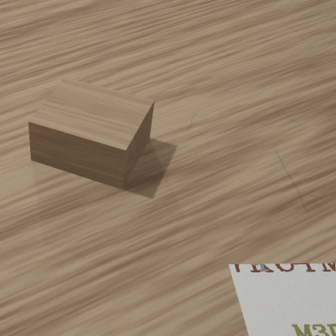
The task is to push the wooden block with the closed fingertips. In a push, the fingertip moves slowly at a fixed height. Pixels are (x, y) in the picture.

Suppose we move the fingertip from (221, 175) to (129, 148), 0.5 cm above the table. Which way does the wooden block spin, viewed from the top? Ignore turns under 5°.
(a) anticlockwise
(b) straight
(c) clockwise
b
